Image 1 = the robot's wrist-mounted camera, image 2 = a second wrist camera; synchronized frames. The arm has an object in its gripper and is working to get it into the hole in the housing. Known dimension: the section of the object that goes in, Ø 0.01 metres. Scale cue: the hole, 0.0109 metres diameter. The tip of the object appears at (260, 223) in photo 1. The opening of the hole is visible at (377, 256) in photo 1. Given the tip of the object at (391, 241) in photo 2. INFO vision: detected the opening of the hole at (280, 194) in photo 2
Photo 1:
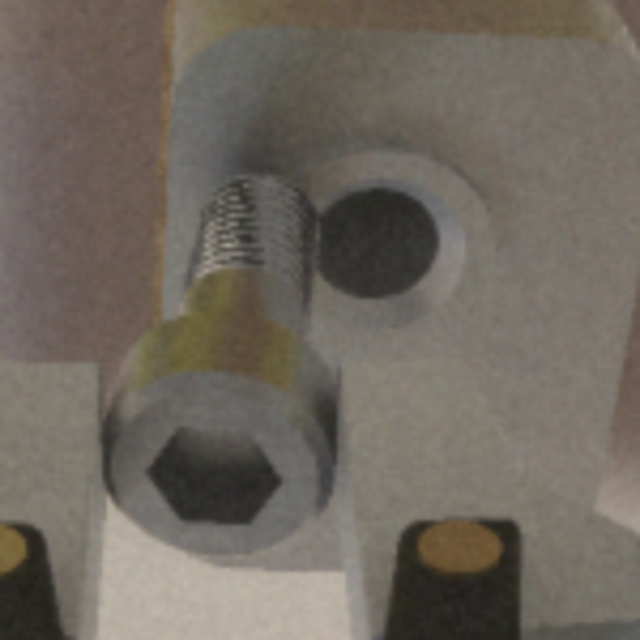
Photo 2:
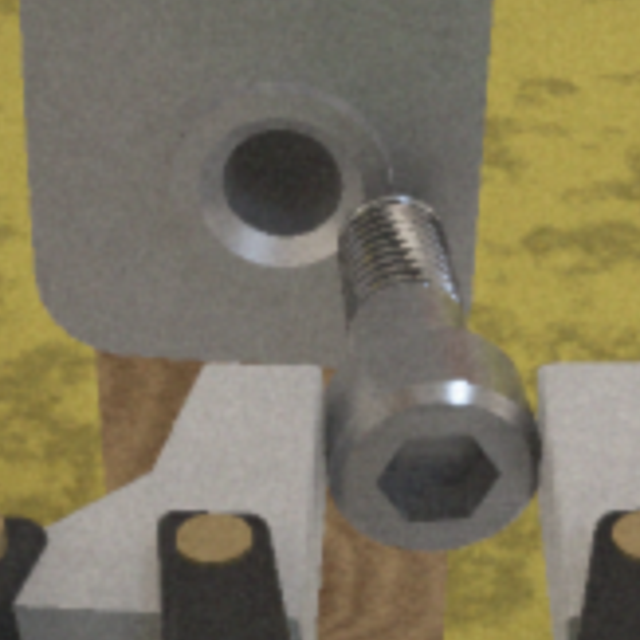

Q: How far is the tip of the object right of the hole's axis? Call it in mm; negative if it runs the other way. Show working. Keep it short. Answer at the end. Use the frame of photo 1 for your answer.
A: Tip at (260, 223), hole at (377, 256)
Gap along the axis ≈ 1.3 mm
Pushed straight in, it lands at (260, 216)
Its miss has a component of 111.8 px left
Scale that way ≈ 12.05 px/mm
Offset = 111.8 / 12.05 = 9.3 mm
=> -9.3

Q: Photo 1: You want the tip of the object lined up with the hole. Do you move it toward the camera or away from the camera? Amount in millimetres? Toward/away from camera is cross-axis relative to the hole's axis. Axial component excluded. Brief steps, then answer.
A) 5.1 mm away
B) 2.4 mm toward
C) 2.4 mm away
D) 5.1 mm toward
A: Photo 1: tip at (260, 223), hole at (377, 256)
Photo 2: tip at (391, 241), hole at (280, 194)
Let g be the gap along the axis, d the offset away from photo 1's camera, and s the offset to the right in photo 1
s ≈ -9.3 mm
In photo 1 it looks -4.2 mm out along the axis: 0.51 g + 0.86 d + 0.05 s = -4.2
In photo 2 it looks 2.3 mm out along the axis: 0.47 g - 0.84 d + 0.27 s = 2.3
Solving: g = 1.2 mm, d = -5.1 mm
=> A

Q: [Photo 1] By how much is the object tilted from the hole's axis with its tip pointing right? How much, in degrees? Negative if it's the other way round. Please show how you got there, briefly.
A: Tip at (260, 223)
30 mm back along its center line: (221, 437)
If it were straight, that would be at (272, 440)
The difference has a component of 49.9 px left
At about 14.99 px/mm, that's 49.9 / 14.99 = 3.3 mm
Its rear end leans asin(3.3 / 30) = 6° that way, so its tip points right
=> 6

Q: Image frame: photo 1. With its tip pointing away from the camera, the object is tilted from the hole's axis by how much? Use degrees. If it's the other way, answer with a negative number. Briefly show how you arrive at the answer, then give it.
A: If it were straight, the object would be seen about 29° from end-on
It's seen about 29° from end-on
Its rear end leans 29 - 29 = 0°
=> 0

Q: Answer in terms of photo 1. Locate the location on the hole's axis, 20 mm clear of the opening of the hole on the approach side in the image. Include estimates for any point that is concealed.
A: (400, 391)

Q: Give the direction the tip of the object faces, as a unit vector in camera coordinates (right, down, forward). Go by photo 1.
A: [0.05, -0.32, 0.95]

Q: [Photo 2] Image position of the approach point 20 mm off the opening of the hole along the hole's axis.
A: (259, 313)

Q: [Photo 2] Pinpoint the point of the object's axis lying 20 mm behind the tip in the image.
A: (415, 366)

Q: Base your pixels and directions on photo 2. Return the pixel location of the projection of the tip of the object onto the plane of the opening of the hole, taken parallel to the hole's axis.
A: (391, 234)

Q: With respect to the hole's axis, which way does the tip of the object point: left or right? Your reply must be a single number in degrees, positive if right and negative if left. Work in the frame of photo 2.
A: -6
